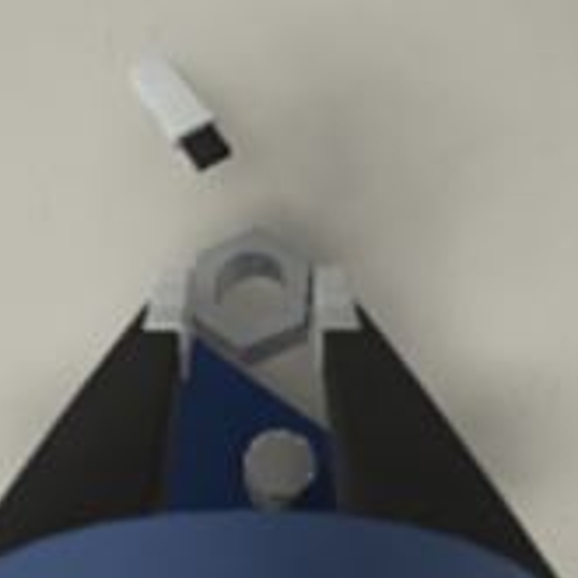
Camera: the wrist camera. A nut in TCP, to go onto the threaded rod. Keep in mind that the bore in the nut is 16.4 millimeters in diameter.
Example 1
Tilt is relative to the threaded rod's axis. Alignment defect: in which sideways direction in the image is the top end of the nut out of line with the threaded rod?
Left
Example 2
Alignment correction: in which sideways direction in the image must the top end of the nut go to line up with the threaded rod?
Right
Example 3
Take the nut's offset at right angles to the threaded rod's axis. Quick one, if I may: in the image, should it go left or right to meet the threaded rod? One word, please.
right
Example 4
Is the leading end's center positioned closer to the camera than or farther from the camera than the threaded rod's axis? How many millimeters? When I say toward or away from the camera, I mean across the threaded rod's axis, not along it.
farther, 36 mm
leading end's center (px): [256, 308]
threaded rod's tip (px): [280, 463]
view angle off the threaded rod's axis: 11.1°
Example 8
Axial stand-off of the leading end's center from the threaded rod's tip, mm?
Unclear from nearly end-on: roughly 0 to 14 mm. A side view would settle it.
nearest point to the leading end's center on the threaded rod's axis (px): [280, 459]
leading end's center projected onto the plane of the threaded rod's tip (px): [256, 314]
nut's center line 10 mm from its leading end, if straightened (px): [256, 291]
